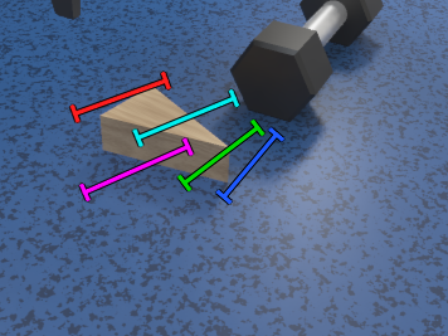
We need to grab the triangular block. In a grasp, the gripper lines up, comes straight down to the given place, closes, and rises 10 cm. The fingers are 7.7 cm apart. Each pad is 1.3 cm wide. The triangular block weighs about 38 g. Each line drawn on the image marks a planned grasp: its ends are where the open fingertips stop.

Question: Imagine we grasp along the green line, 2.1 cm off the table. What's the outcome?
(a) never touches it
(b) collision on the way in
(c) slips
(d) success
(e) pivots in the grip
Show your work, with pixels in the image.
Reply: Open fingertips: (184, 183) and (257, 127)
Way in: clear.
The fingers overlap it by 0.7 cm from their tips.
Width at the pads: 0.6 cm
Once gripped, the pads press on it about 15° from head-on.
Weight: about 38 g
Center of mass: (159, 132), 5.3 cm horizontally from the middle of where it's gripped
The pads can hold that.
Answer: d
